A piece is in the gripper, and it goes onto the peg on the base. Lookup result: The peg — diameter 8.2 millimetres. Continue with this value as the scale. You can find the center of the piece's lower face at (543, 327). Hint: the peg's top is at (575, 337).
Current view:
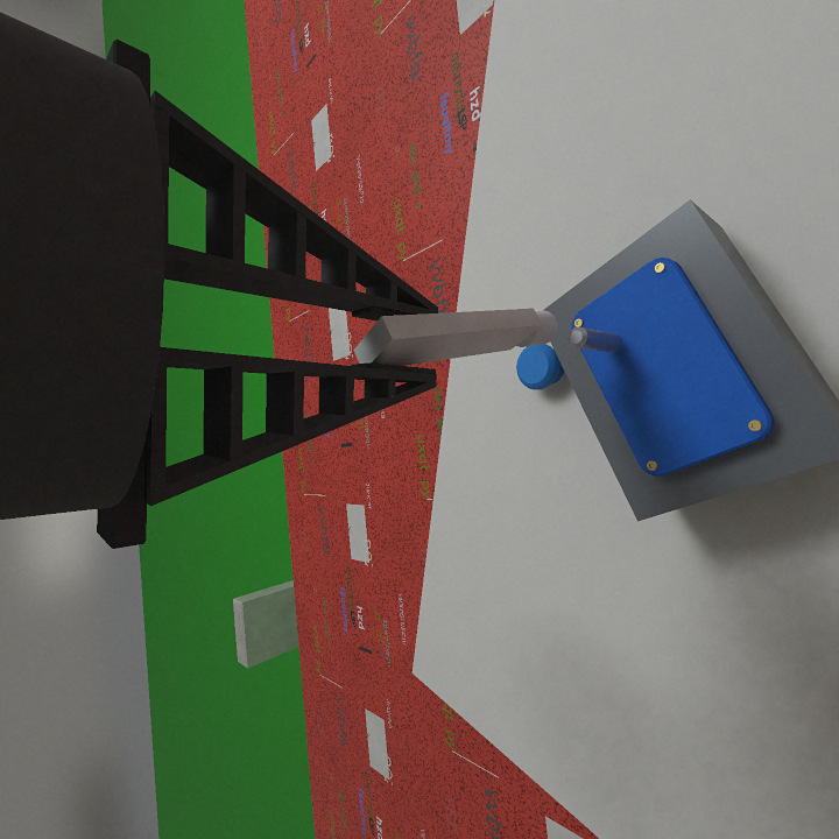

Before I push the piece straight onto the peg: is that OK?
Not yet. Swing the piece's tail end 8 degrees up in the image, pivoting on its leading end. Move the piece 1.6 mm down in the image and 11.3 mm toward the camera. Then push it straight on.
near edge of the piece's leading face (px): (557, 329)
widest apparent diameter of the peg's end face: 14 px
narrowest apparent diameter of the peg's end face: 12 px
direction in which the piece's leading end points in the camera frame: [0.74, -0.18, 0.65]
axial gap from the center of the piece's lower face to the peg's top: 6.8 mm
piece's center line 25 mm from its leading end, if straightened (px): (506, 321)
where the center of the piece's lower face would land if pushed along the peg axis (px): (552, 329)
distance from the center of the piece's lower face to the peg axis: 11.4 mm
